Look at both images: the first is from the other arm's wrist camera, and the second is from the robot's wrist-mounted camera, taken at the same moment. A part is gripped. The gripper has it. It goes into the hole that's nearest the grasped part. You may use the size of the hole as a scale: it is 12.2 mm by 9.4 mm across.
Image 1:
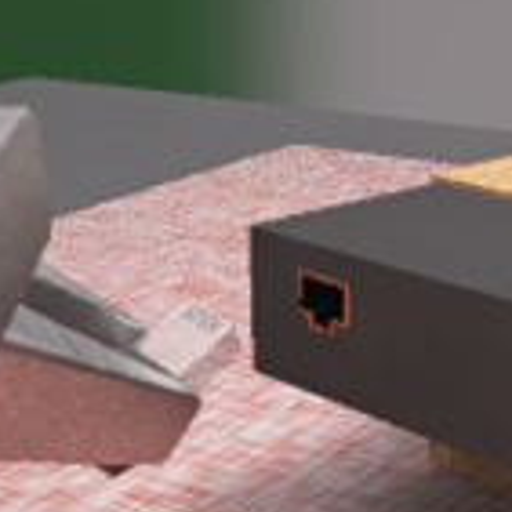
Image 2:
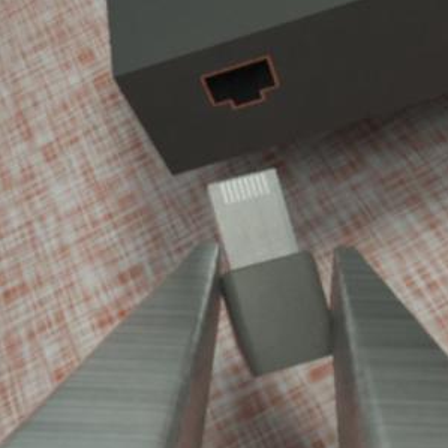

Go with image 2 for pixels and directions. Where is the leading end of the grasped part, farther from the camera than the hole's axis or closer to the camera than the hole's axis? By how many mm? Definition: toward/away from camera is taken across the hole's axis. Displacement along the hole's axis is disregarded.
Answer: 1.2 mm farther
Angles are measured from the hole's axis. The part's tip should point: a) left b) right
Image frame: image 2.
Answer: b
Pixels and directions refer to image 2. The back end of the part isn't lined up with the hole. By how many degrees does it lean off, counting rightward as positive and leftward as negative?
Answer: +4.7°
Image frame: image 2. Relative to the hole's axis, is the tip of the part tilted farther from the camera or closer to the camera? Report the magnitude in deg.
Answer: 25.3 degrees closer
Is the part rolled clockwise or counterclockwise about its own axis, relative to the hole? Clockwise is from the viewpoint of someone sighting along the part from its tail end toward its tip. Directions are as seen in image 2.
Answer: clockwise
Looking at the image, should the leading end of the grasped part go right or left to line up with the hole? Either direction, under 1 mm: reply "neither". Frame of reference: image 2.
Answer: right
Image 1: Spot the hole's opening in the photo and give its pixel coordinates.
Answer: (322, 298)
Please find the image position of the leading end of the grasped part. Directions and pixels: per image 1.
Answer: (215, 323)
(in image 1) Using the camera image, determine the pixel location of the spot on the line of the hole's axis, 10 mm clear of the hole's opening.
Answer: (280, 310)
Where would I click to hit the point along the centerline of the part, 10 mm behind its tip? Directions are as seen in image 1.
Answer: (176, 359)
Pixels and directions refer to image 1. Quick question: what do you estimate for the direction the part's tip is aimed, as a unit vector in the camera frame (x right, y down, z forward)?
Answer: [0.56, -0.57, 0.60]
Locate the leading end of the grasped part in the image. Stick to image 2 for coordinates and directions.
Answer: (239, 181)
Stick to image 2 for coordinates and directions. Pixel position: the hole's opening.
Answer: (240, 81)
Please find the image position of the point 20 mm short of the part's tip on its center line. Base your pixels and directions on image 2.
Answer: (272, 293)
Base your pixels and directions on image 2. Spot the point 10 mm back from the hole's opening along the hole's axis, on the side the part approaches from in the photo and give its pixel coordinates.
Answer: (248, 121)
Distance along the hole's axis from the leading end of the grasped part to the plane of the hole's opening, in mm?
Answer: 21.8 mm
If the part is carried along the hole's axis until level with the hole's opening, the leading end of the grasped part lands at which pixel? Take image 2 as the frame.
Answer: (222, 90)
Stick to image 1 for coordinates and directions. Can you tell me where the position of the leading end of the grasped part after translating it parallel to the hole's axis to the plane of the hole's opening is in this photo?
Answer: (308, 297)
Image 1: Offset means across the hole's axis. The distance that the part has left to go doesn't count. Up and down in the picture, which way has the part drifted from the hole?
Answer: Up
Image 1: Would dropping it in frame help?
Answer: Yes
